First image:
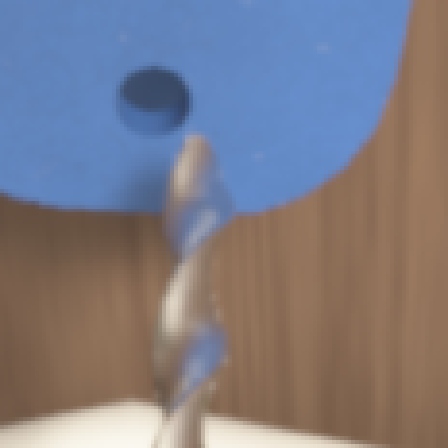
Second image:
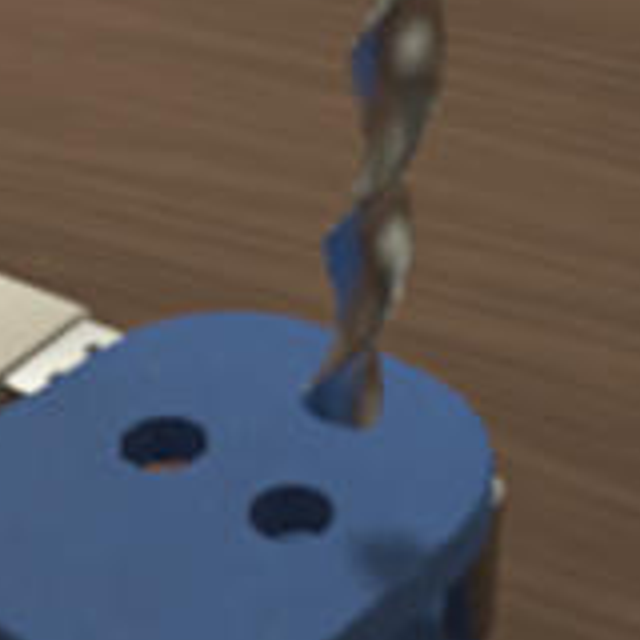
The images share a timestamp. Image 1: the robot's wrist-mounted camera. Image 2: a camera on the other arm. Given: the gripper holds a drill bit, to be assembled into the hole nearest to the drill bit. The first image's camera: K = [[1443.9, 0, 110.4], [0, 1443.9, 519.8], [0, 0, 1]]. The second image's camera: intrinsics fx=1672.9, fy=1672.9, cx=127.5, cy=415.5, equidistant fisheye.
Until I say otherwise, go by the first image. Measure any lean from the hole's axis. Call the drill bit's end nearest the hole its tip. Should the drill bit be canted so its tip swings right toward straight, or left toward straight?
Left

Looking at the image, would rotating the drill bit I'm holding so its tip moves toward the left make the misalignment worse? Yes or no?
No

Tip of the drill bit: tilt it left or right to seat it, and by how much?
Left by 4.7°

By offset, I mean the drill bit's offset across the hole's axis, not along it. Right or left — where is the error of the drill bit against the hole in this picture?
Right

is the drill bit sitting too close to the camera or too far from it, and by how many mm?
too far from the camera, 2.0 mm

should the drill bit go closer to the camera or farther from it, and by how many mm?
closer to the camera, 2.0 mm

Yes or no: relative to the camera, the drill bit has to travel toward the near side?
Yes

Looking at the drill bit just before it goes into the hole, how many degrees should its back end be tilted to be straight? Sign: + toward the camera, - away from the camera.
+11.7°
